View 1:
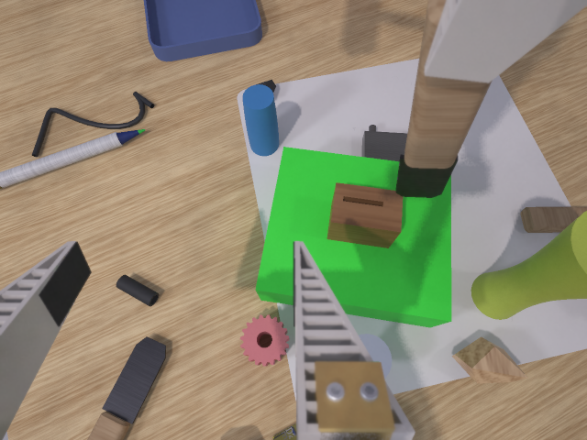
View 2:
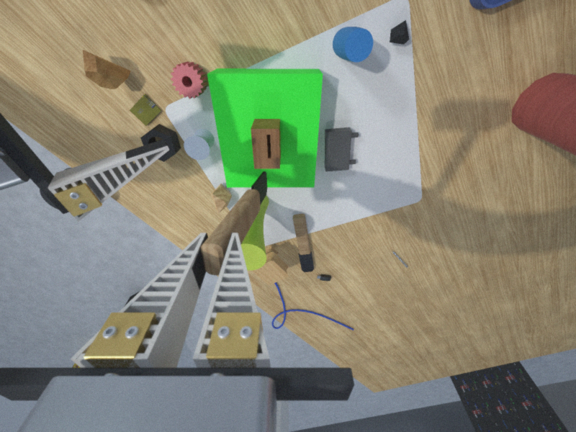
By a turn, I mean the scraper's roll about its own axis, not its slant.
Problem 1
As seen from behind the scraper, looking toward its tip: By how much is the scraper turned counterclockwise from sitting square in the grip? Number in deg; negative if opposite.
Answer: 1
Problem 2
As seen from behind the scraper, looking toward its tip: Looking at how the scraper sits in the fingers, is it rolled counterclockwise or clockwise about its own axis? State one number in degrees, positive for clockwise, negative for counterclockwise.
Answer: -1
